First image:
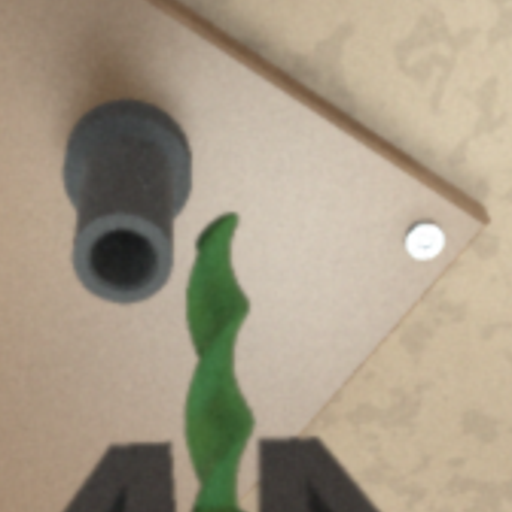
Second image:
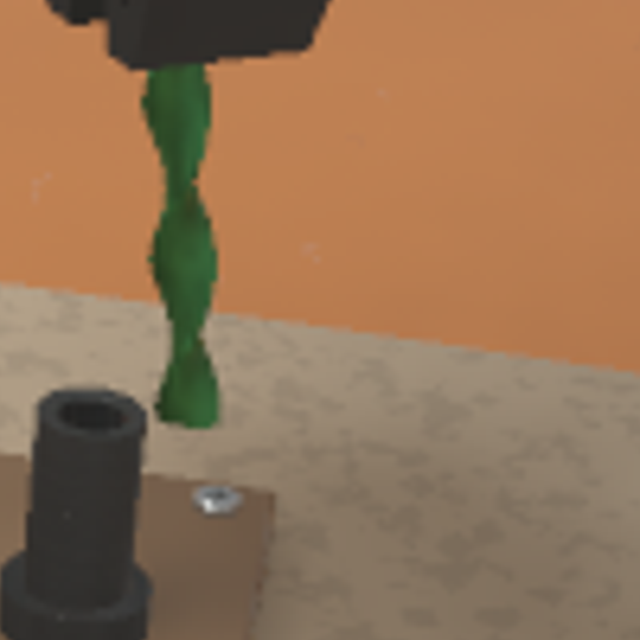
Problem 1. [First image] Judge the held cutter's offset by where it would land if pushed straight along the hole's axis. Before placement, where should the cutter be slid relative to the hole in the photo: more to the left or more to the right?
It should be slid more to the left.
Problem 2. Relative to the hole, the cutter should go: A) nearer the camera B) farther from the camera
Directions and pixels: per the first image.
B
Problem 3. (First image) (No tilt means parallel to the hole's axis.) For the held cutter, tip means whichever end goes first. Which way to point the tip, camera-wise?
Away from the camera.
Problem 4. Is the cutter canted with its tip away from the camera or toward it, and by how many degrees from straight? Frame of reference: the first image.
Tip toward the camera, 8°
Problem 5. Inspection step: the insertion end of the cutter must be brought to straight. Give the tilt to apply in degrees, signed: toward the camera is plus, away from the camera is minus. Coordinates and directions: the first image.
-8°
